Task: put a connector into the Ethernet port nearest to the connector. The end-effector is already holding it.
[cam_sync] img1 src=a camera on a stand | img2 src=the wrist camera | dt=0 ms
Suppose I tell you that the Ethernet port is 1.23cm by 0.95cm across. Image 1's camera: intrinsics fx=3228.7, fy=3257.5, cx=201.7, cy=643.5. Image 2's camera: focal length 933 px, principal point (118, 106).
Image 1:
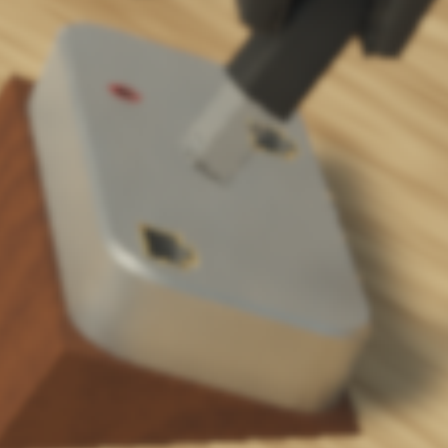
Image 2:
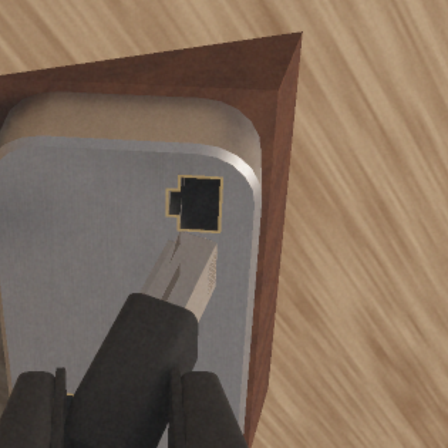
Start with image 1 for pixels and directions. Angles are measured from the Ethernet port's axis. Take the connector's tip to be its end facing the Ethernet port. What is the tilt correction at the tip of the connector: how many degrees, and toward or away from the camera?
14° away from the camera

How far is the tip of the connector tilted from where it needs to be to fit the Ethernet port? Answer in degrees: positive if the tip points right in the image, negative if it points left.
-15°

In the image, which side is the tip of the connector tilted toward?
Left

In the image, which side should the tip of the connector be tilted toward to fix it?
Right

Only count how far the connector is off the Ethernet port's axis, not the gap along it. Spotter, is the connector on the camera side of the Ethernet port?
Yes

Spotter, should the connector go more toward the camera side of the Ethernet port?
No
